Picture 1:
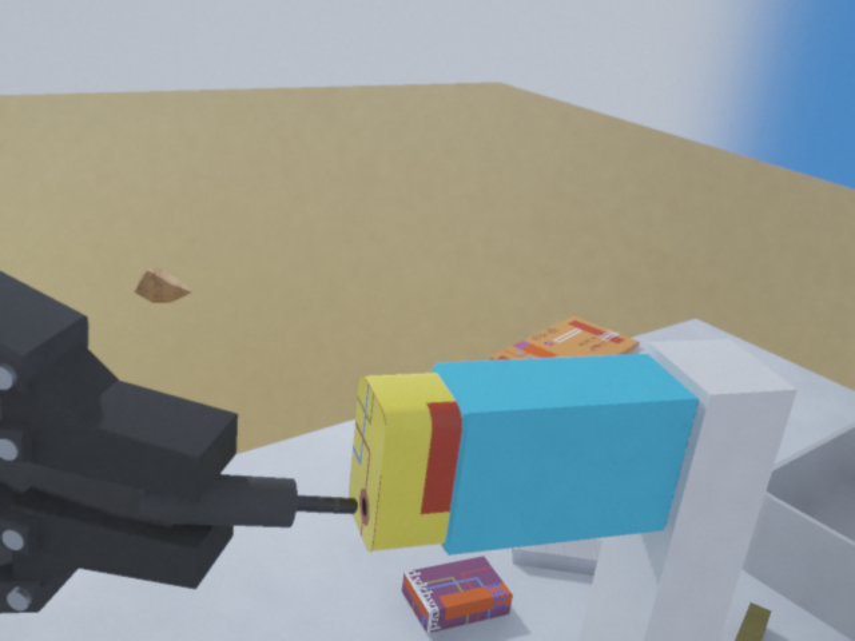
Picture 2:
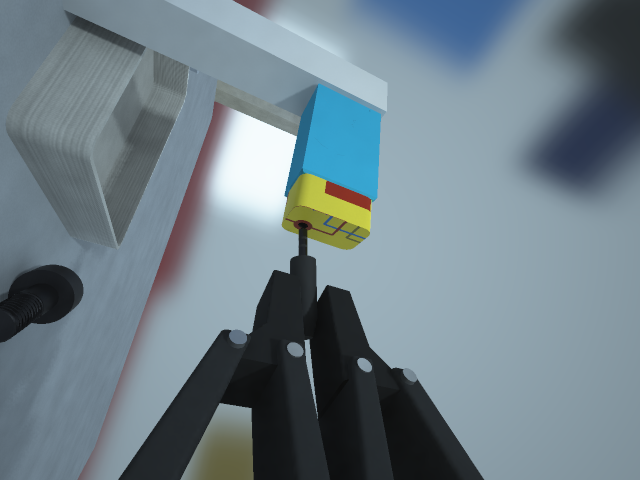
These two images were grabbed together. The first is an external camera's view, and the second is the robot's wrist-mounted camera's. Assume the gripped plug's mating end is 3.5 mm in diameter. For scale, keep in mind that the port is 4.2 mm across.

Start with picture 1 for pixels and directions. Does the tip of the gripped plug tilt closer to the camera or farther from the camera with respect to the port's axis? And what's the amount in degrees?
4° farther
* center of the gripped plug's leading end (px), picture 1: (356, 506)
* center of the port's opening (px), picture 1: (364, 506)
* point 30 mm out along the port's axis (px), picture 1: (219, 520)
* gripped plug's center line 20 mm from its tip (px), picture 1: (262, 501)
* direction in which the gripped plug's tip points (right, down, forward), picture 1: [0.92, 0.12, 0.37]
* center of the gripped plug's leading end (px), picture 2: (303, 229)
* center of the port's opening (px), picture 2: (302, 225)
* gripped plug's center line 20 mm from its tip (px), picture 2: (303, 275)
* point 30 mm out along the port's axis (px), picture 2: (291, 293)
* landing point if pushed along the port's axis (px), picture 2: (303, 225)
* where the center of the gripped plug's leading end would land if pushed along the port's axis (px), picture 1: (364, 505)
